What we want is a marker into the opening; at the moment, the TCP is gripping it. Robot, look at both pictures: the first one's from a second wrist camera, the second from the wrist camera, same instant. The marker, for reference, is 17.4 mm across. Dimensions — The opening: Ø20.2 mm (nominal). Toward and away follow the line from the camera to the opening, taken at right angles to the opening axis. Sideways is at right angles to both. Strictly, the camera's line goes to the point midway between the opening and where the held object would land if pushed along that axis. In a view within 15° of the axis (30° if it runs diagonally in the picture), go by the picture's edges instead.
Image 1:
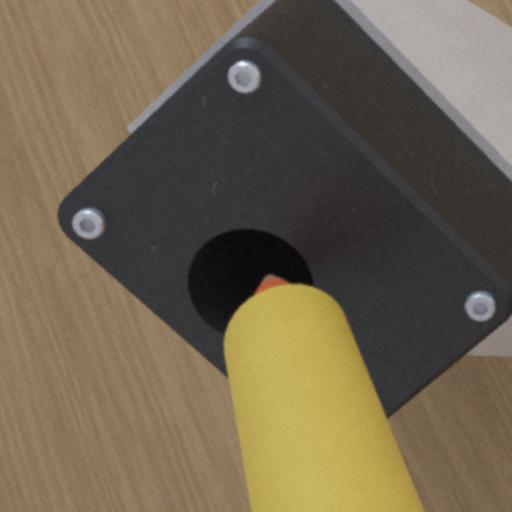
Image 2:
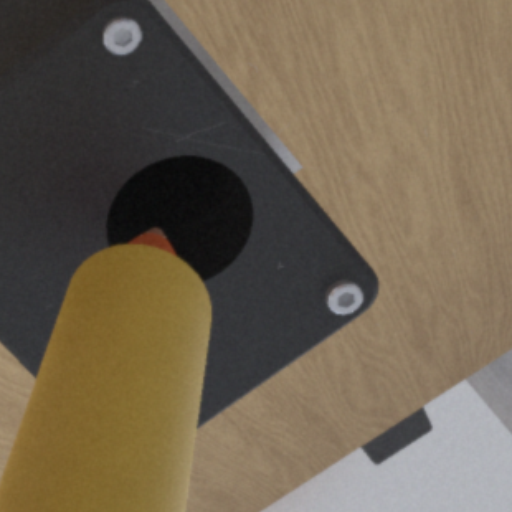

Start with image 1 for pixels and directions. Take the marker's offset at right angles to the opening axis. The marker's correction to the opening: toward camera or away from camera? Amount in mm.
Away from camera, 2.8 mm.

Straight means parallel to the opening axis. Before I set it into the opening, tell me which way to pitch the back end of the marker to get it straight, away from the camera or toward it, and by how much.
Away from the camera by 10°

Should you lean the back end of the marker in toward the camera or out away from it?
away

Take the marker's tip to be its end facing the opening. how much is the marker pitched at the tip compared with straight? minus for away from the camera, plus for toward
-10°

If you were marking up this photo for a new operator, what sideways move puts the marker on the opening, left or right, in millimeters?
Left, 2.1 mm

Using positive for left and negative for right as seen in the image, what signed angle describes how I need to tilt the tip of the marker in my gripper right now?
-17°

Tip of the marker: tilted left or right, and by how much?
Left by 17°
